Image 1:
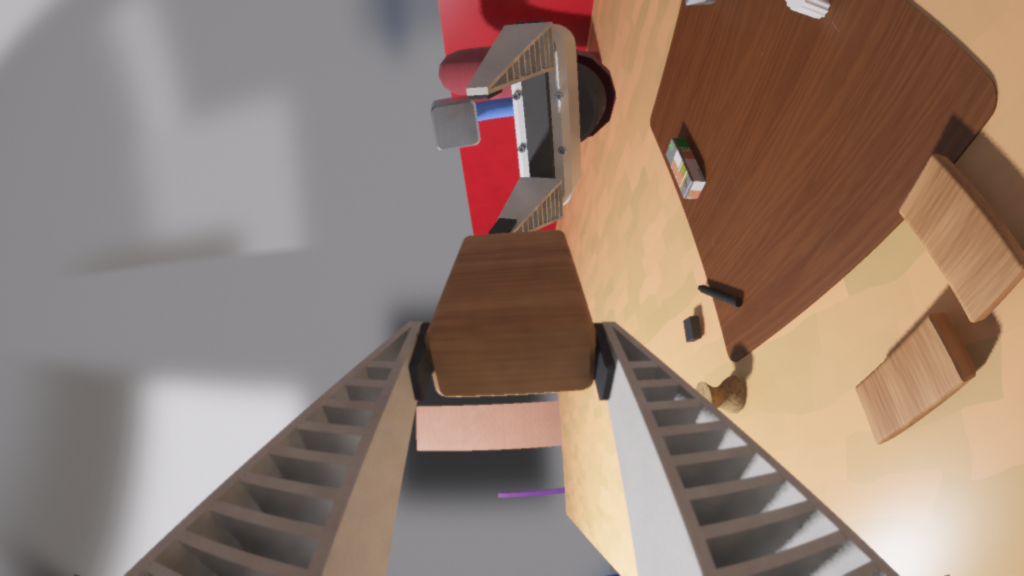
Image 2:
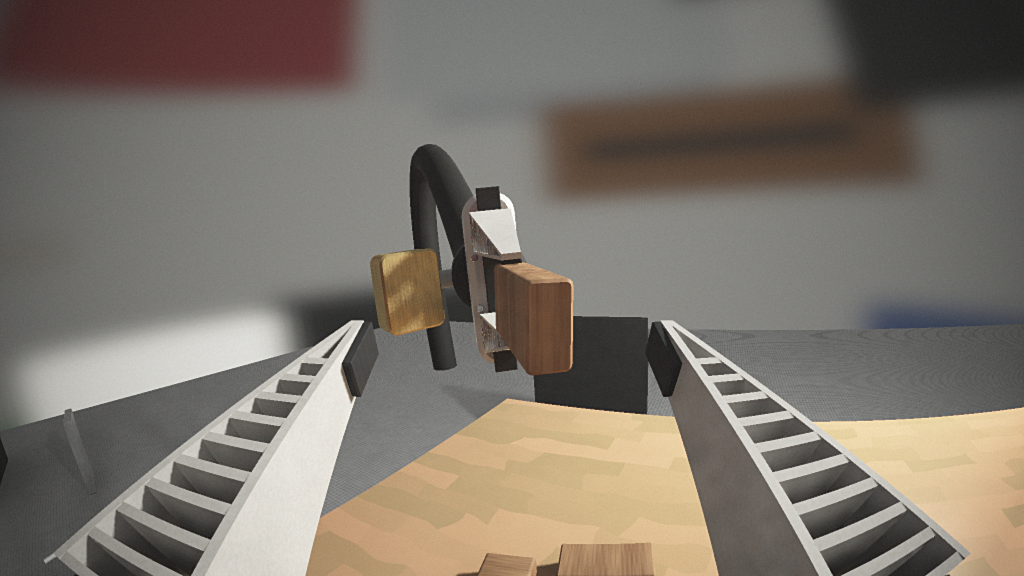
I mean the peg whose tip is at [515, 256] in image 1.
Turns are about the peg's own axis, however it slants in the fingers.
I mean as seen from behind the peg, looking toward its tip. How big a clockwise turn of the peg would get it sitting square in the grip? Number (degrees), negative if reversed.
+4
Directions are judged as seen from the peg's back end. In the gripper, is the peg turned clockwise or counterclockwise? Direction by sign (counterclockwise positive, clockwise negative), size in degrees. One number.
+4
